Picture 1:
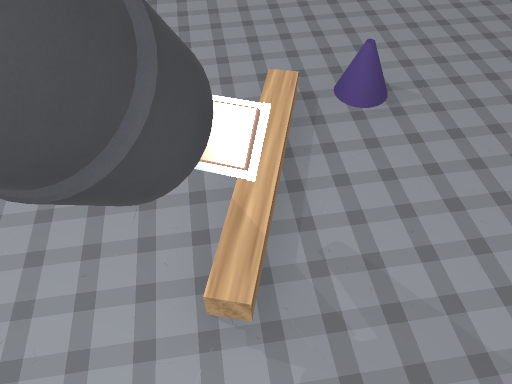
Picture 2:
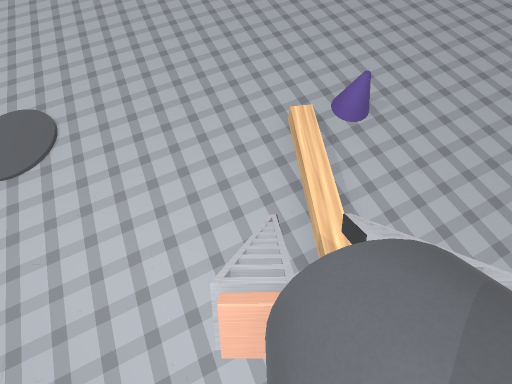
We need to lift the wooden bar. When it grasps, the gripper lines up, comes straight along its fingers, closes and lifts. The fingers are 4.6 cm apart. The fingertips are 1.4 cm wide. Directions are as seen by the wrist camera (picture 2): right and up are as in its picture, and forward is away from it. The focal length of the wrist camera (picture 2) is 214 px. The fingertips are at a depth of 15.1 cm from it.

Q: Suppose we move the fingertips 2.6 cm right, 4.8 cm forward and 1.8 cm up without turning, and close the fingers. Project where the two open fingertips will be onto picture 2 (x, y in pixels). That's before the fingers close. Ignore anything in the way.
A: (300, 196) and (349, 195)

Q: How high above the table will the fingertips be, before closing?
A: 2.3 cm

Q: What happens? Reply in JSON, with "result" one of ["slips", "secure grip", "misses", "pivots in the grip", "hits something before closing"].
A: {"result": "secure grip"}
